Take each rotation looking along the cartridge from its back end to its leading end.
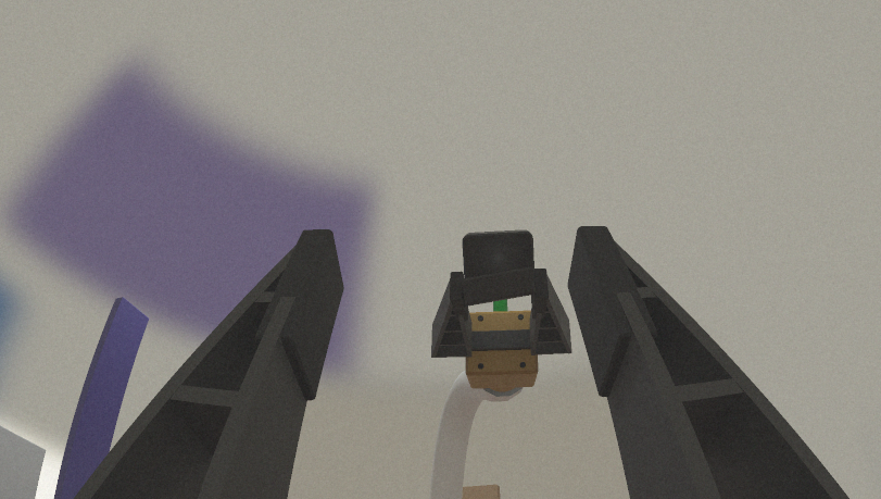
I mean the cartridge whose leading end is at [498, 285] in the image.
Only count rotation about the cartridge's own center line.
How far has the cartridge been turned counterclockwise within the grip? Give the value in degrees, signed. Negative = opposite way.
-8
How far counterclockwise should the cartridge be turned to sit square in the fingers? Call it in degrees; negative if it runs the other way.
8
